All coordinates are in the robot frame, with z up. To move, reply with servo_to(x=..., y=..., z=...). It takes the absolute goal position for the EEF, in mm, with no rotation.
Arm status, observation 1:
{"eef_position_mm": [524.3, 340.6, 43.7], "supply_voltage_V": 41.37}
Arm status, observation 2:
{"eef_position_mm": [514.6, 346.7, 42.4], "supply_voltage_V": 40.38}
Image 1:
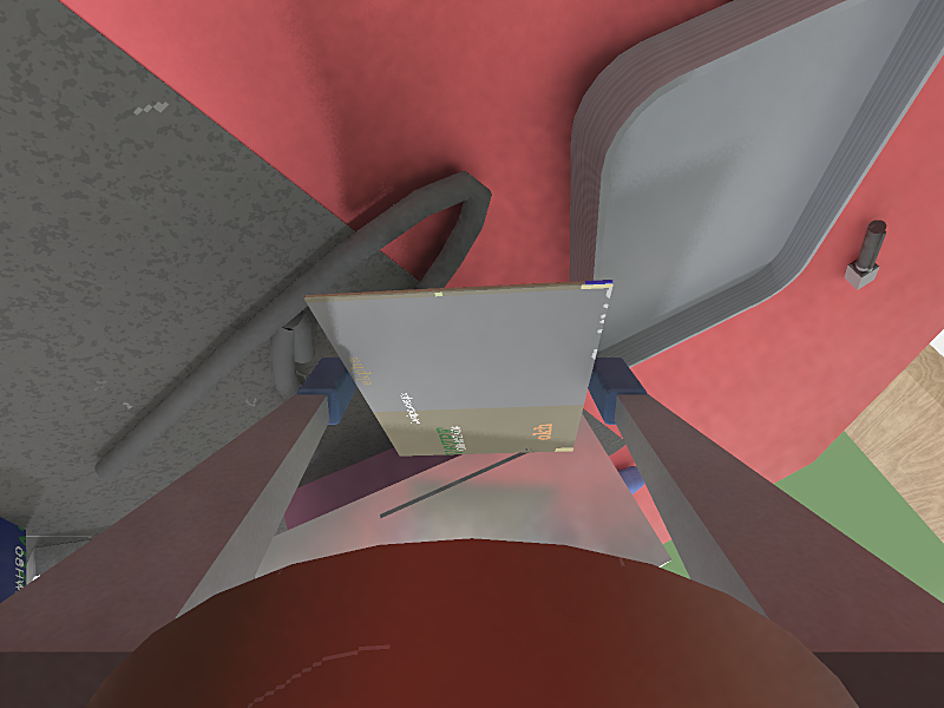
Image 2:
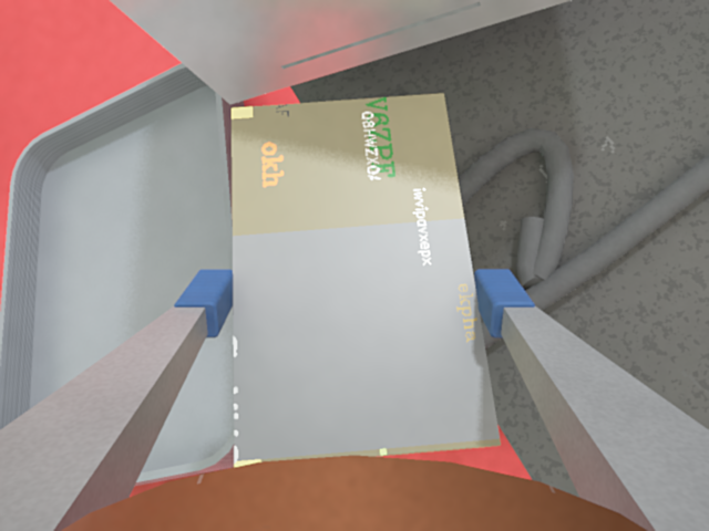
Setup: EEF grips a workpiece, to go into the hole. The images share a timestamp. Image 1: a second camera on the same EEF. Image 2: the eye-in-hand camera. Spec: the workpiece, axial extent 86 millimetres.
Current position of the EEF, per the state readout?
[514.6, 346.7, 42.4]
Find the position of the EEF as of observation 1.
[524.3, 340.6, 43.7]
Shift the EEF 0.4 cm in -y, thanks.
servo_to(x=514.6, y=342.7, z=42.4)
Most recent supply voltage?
40.38 V
